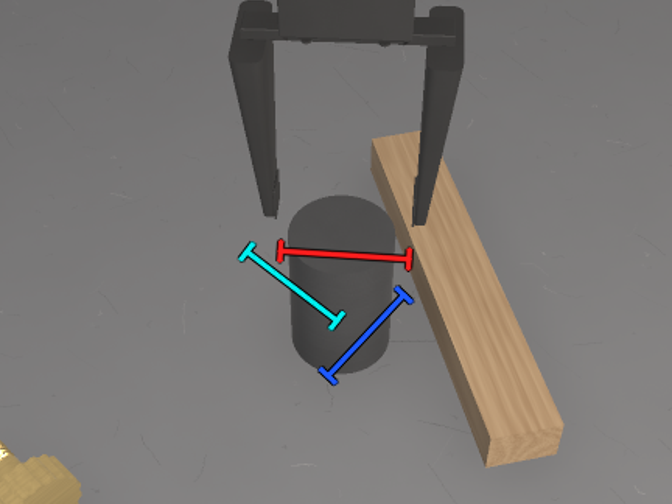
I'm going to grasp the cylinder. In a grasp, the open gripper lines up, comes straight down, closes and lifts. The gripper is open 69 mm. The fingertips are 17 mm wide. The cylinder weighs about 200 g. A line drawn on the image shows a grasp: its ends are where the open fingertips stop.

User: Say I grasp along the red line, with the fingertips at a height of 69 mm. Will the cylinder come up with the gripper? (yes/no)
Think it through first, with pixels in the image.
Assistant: Open fingertips: (280, 251) and (408, 259)
Way in: clear.
The fingers overlap it by 18 mm from their tips.
Width at the pads: 56 mm
Once gripped, the pads press on it head-on.
Weight: about 200 g
Center of mass: (340, 286), 1 mm horizontally from the middle of where it's gripped
The pads can hold that.
Answer: yes
